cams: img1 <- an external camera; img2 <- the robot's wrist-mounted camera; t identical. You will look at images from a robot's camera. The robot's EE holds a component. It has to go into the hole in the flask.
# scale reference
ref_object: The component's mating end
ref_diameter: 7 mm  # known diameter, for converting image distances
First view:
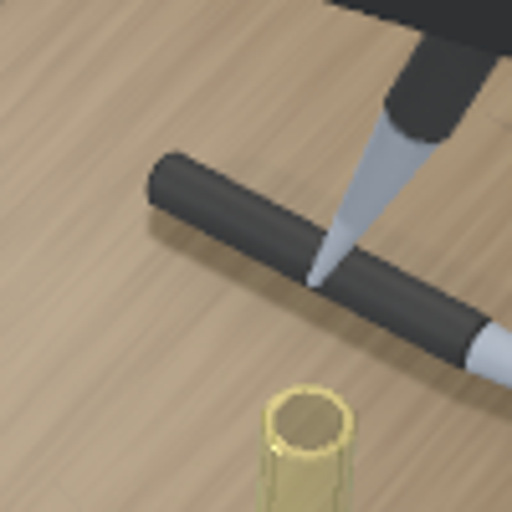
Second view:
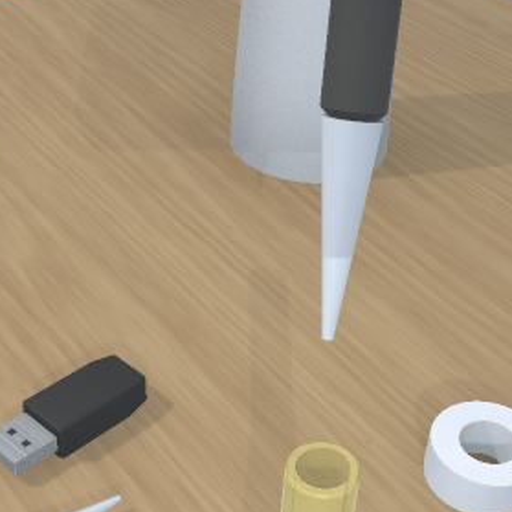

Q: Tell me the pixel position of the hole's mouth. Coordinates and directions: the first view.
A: (308, 421)
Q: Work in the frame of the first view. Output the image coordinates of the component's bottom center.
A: (313, 281)
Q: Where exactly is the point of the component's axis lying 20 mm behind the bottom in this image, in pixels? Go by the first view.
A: (390, 159)
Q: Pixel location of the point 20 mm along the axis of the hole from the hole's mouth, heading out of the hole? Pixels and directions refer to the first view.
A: (315, 307)
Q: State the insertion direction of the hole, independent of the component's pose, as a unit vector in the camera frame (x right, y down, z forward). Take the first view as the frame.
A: [-0.02, 0.60, 0.80]
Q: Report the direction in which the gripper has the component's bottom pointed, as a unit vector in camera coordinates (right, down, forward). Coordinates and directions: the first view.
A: [-0.38, 0.61, 0.70]
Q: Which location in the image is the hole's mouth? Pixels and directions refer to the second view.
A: (323, 467)
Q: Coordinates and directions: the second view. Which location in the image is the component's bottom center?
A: (327, 338)
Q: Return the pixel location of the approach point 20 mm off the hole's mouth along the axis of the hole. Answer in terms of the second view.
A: (337, 356)
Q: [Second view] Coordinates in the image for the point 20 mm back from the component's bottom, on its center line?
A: (346, 173)
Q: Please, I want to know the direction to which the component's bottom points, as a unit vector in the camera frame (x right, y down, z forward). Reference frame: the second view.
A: [-0.11, 0.94, 0.31]
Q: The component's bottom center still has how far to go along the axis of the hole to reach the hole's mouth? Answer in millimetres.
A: 22.5 mm
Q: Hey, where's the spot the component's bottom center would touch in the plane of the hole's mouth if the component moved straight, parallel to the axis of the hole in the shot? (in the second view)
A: (312, 466)
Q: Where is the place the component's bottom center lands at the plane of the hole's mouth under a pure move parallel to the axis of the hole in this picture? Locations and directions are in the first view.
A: (306, 410)
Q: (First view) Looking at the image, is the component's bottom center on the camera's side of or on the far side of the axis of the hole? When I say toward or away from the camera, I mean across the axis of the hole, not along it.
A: Far side
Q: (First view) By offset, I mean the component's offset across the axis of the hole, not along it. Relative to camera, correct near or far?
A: Near
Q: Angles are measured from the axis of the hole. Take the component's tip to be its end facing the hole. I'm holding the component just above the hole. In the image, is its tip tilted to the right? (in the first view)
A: No
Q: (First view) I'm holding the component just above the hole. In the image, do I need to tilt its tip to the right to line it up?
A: Yes
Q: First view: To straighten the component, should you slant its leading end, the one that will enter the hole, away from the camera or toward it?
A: away
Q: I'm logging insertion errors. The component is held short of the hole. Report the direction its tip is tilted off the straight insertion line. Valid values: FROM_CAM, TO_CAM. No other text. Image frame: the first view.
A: TO_CAM
